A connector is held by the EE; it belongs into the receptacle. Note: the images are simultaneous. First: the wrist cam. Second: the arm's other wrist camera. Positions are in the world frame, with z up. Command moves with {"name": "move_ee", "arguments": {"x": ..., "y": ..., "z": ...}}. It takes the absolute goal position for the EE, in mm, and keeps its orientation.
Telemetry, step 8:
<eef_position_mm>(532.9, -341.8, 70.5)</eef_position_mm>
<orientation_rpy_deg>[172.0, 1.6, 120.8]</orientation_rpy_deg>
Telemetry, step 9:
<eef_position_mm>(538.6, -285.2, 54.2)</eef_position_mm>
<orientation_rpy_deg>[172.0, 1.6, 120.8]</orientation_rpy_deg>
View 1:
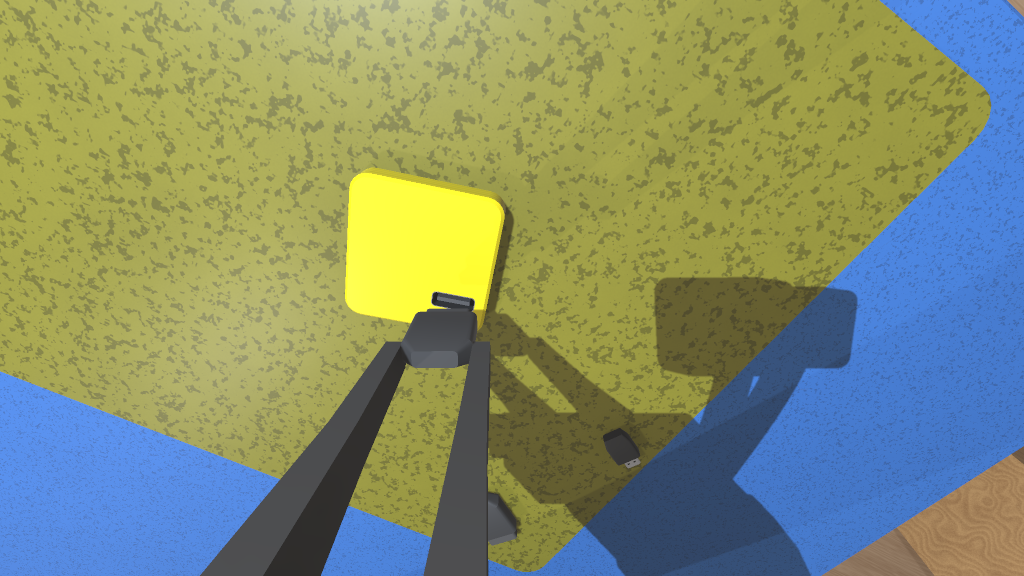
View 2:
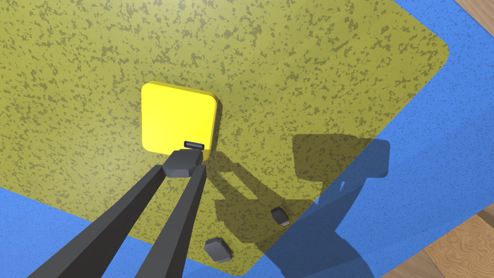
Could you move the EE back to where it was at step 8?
{"name": "move_ee", "arguments": {"x": 532.9, "y": -341.8, "z": 70.5}}
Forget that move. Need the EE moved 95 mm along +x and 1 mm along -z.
{"name": "move_ee", "arguments": {"x": 633.6, "y": -285.2, "z": 53.2}}
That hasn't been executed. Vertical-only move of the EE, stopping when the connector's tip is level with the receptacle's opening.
{"name": "move_ee", "arguments": {"x": 538.6, "y": -285.2, "z": 39.7}}
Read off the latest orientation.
[172.0, 1.6, 120.8]
